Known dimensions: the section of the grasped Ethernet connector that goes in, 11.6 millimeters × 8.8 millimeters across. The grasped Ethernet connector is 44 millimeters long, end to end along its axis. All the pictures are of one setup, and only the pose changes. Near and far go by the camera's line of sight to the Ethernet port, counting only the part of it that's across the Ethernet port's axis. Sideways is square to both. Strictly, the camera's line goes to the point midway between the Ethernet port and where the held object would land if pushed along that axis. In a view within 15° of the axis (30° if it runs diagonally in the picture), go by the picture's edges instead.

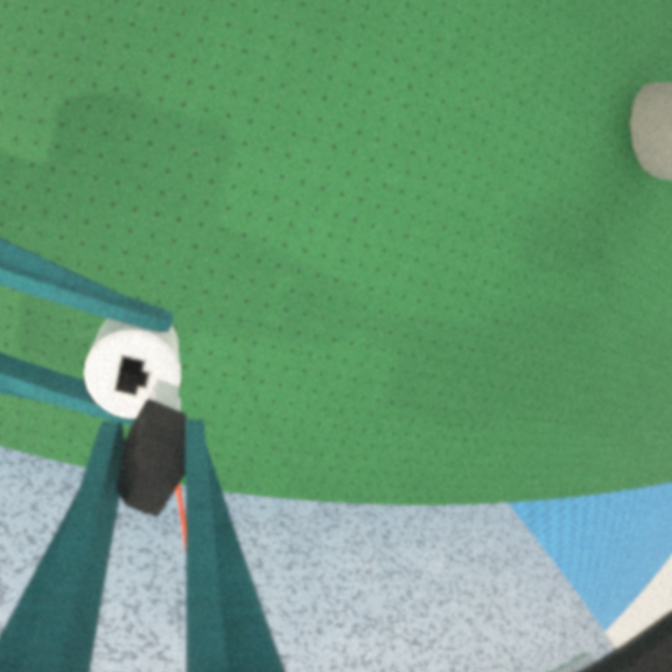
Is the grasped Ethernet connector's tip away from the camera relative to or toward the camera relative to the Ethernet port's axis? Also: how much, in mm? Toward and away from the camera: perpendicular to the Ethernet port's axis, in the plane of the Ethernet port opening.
Away, 3 mm
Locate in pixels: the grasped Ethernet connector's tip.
(159, 397)
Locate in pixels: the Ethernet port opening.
(129, 376)
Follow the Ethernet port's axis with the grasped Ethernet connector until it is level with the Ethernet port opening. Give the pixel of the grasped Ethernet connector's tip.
(159, 387)

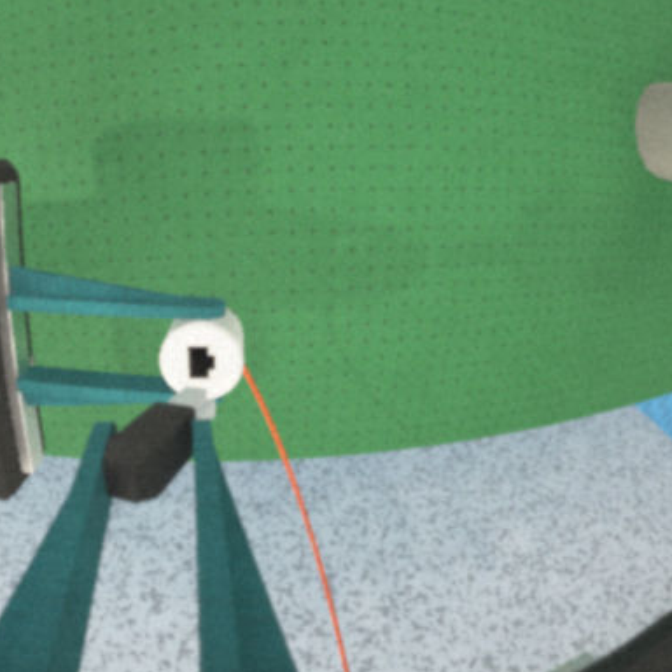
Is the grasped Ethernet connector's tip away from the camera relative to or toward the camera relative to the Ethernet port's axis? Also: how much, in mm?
Away, 1 mm
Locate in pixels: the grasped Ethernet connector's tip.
(197, 405)
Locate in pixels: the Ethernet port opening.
(198, 362)
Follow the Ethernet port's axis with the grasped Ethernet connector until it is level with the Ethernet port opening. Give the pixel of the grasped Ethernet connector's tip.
(204, 365)

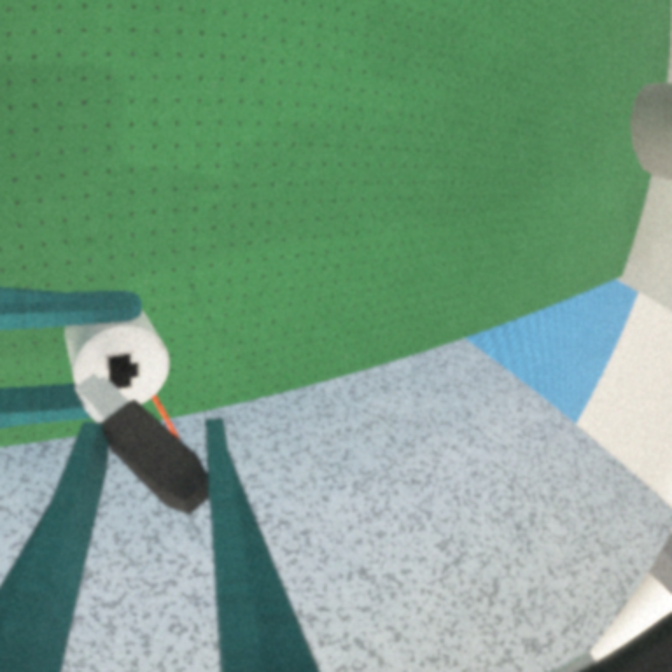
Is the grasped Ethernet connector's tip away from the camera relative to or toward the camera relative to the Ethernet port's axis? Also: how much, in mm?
Toward, 2 mm
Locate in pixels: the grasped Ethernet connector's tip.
(89, 392)
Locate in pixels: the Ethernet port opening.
(120, 372)
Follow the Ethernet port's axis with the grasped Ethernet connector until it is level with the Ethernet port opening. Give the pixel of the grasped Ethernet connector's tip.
(85, 377)

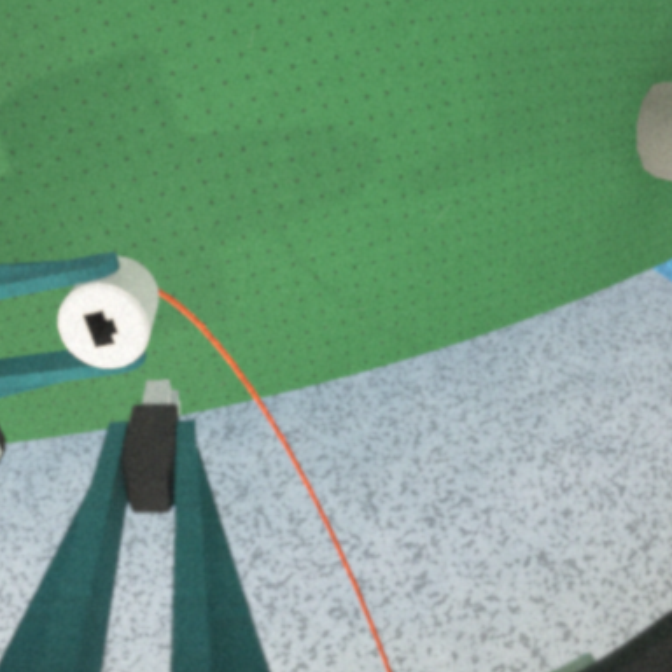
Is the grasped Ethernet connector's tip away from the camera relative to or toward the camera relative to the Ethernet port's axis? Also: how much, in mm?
Away, 7 mm
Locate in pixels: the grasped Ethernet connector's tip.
(159, 397)
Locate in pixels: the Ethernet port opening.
(99, 329)
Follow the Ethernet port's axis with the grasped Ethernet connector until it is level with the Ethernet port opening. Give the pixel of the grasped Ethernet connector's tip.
(164, 370)

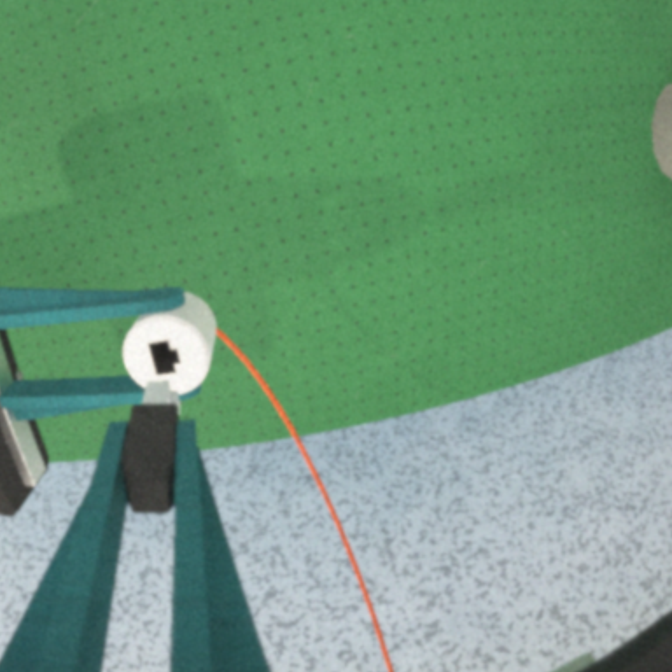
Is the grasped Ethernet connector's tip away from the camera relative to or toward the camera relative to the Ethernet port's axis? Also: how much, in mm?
Away, 1 mm
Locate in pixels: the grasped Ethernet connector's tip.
(159, 397)
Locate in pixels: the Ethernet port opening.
(162, 358)
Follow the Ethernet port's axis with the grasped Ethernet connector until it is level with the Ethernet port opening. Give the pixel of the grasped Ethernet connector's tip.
(171, 365)

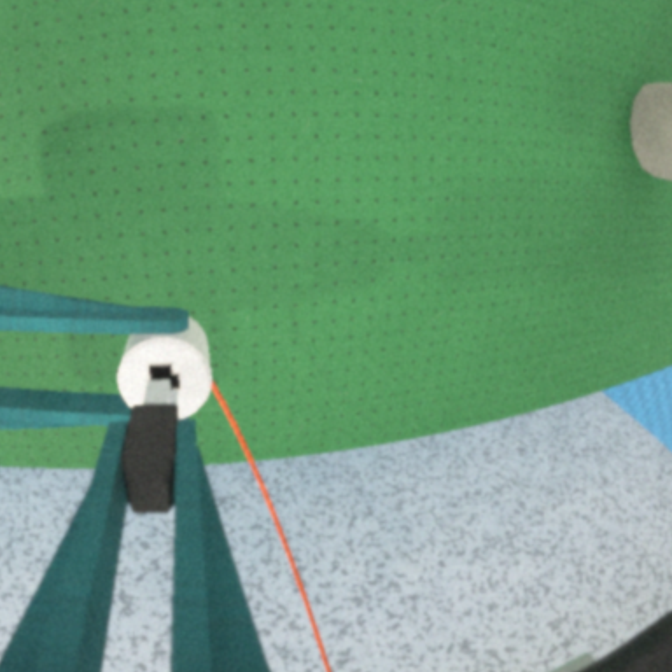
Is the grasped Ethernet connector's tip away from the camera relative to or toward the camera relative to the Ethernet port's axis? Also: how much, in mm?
0 mm
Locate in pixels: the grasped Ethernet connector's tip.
(159, 397)
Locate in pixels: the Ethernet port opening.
(161, 382)
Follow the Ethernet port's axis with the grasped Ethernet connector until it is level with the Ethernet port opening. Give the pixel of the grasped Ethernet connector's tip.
(161, 382)

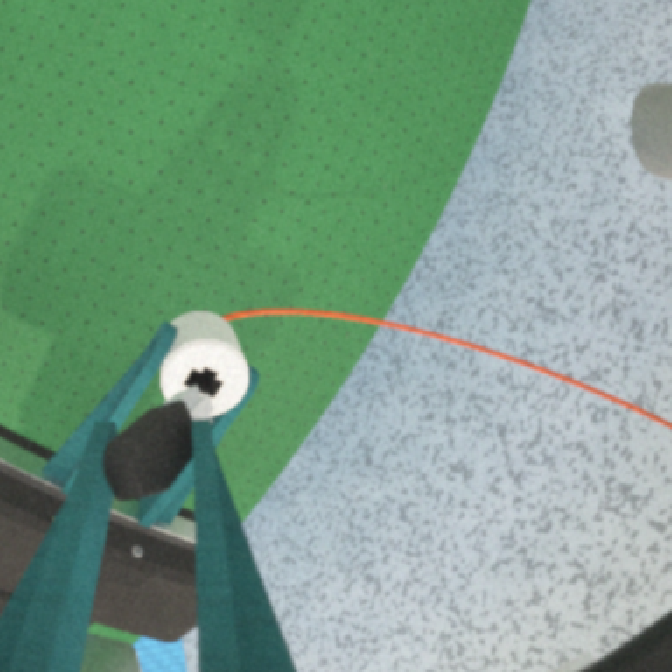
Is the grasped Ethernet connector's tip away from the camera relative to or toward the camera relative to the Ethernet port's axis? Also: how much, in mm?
Toward, 3 mm
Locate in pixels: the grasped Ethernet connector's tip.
(195, 406)
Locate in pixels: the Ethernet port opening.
(203, 383)
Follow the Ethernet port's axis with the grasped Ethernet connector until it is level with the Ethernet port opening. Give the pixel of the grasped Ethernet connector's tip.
(190, 376)

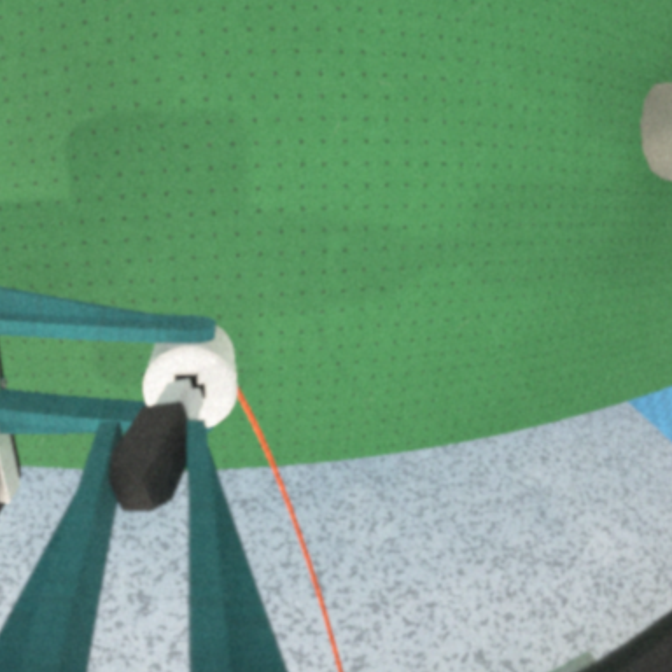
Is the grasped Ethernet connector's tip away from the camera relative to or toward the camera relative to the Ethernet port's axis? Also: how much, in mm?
Toward, 3 mm
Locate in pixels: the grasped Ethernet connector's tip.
(184, 398)
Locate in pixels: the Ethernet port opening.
(186, 391)
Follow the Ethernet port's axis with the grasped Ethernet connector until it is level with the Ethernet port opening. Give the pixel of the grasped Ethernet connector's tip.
(185, 383)
